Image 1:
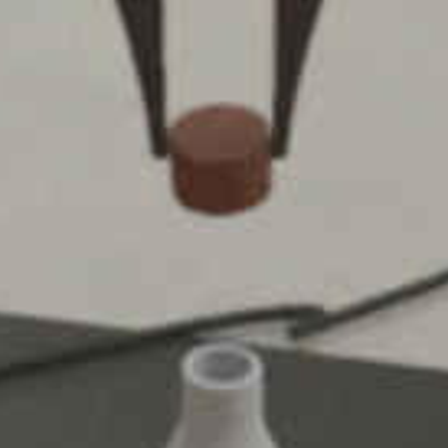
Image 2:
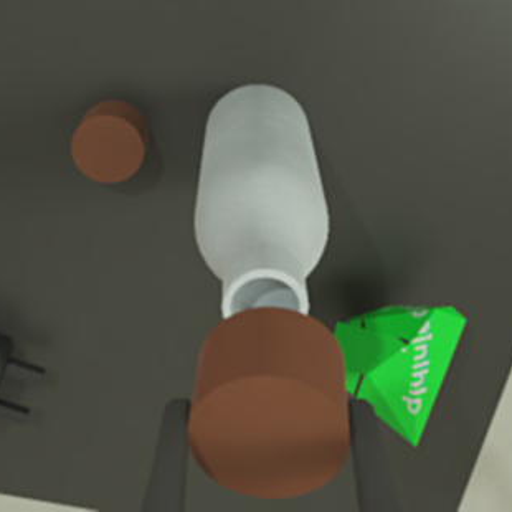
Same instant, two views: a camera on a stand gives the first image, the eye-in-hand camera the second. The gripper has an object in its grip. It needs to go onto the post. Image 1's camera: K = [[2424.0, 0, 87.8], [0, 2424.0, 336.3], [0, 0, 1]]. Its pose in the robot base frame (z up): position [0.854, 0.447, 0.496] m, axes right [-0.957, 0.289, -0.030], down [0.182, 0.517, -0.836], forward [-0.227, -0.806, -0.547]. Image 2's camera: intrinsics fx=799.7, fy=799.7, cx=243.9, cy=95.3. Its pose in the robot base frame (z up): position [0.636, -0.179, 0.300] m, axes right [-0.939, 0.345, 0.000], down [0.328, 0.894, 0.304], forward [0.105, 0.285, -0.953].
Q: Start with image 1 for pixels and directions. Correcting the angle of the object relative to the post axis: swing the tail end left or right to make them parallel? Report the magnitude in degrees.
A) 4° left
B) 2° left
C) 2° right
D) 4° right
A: D
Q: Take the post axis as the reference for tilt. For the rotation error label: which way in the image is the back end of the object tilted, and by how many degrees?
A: Left, 4°
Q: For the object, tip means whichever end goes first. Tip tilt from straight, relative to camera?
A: 5° away from the camera.
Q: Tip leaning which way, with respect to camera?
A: Away from the camera.
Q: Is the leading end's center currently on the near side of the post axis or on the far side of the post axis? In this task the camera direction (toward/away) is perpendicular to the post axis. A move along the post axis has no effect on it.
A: far side
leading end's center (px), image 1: [222, 187]
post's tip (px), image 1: [221, 365]
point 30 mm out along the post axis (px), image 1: [221, 272]
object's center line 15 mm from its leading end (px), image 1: [218, 141]
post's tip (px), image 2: [265, 308]
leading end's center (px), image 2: [271, 364]
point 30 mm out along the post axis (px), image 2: [268, 385]
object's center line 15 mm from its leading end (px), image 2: [268, 425]
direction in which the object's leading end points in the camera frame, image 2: [0.06, -0.39, 0.92]
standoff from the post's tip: 46.1 mm
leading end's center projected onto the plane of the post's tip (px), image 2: [265, 246]
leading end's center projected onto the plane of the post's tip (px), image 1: [222, 331]
